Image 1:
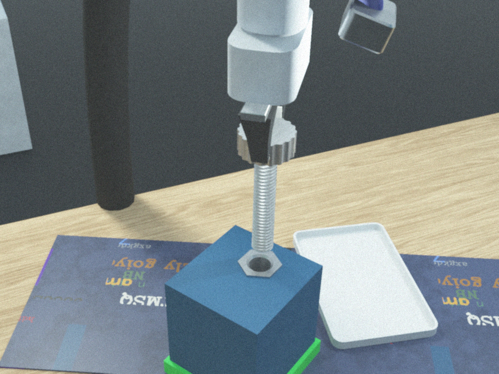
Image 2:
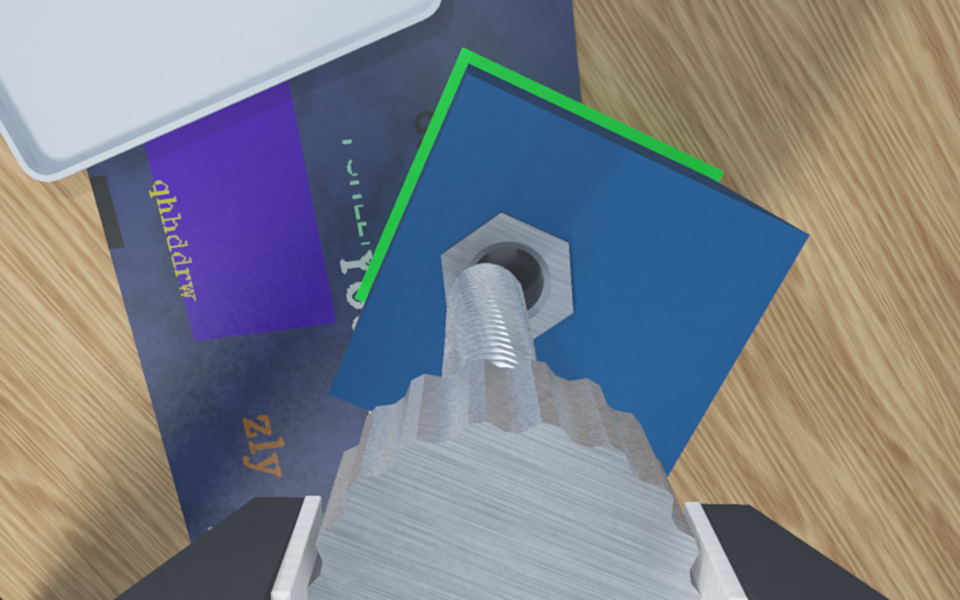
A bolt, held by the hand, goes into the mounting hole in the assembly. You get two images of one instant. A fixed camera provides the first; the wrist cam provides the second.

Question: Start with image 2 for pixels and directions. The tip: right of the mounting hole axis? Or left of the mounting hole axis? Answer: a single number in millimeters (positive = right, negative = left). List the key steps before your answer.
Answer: Tip at (485, 297), mounting hole at (507, 284)
Gap along the axis ≈ 14.7 mm
Pushed straight in, it lands at (484, 281)
Its miss has a component of 22.5 px left
Scale that way ≈ 3.56 px/mm
Offset = 22.5 / 3.56 = 6.3 mm
Answer: -6.3
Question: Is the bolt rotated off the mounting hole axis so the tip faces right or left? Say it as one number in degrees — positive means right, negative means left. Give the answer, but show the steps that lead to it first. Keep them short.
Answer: Tip at (485, 297)
50 mm back along its center line: (490, 370)
If it were straight, that would be at (490, 370)
The difference has a component of 0.0 px left
At about 4.86 px/mm, that's 0.0 / 4.86 = 0.0 mm
Its tail end leans asin(0.0 / 50) = 0° that way
Answer: 0
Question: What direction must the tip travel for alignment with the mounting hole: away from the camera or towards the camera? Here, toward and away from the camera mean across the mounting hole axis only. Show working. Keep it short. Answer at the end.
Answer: Image 2: tip at (485, 297), mounting hole at (507, 284)
Image 1: tip at (262, 246), mounting hole at (259, 262)
Let g be the gap along the axis, d the offset away from image 2's camera, and s the offset to the right in image 2
s ≈ -6.3 mm
In image 2 it looks 2.6 mm out along the axis: 0.29 g + 0.96 d + 0.05 s = 2.6
In image 1 it looks 15.2 mm out along the axis: 0.75 g + 0.03 d - 0.66 s = 15.2
Solving: g = 14.8 mm, d = -1.4 mm
Answer: away
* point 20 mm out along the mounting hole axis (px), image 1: (260, 246)
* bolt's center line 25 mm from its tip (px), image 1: (263, 224)
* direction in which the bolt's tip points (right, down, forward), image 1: [-0.02, 0.82, 0.58]
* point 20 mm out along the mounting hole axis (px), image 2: (511, 306)
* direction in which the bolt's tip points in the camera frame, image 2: [-0.01, -0.30, 0.95]
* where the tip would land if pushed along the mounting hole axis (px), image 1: (261, 258)
